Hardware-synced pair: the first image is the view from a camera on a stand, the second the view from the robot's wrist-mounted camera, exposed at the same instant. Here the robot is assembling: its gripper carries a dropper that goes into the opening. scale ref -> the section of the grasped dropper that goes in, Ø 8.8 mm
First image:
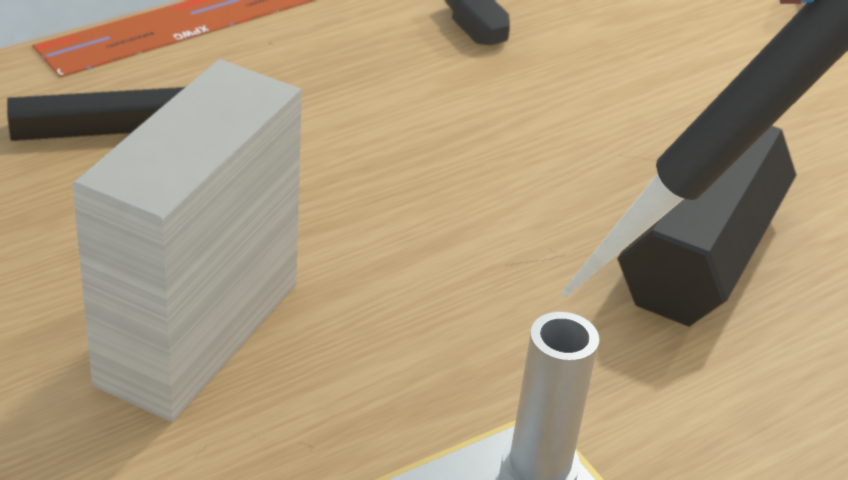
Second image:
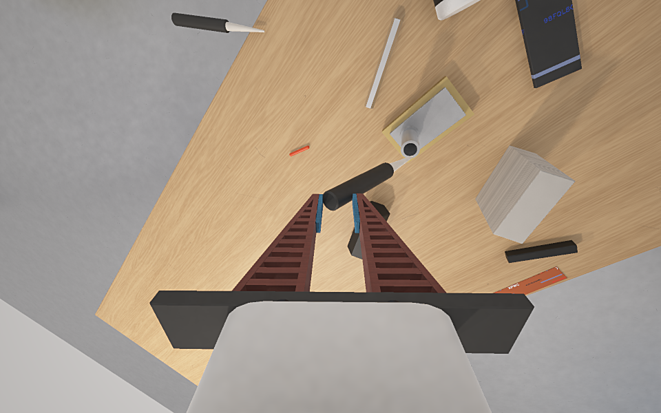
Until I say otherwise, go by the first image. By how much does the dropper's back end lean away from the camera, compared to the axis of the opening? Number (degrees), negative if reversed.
-1
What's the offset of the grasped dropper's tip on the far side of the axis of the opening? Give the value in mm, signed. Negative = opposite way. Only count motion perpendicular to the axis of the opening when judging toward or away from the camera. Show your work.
The first image: tip at x=564, y=294, opening at x=564, y=335
The second image: tip at x=412, y=156, opening at x=410, y=149
Let g be the gap along the axis, d the offset away from the first image's camera, and s the offset to the right in the first image
s ≈ -2.1 mm
In the first image it looks 10.1 mm out along the axis: 0.73 g + 0.68 d = 10.1
In the second image it looks 6.4 mm out along the axis: 0.28 g + 0.95 d - 0.16 s = 6.4
Solving: g = 10.9 mm, d = 3.2 mm
So: 3.2
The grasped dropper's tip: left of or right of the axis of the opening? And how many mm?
2.1 mm left
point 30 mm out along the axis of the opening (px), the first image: x=582, y=245
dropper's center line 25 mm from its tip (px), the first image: x=622, y=235
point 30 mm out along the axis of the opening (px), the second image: x=410, y=159
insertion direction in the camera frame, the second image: [0.25, -0.47, 0.85]
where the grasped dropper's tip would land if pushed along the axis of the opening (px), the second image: x=412, y=152
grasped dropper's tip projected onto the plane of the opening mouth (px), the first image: x=558, y=325
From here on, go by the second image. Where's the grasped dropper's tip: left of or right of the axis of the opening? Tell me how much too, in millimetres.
1.5 mm right
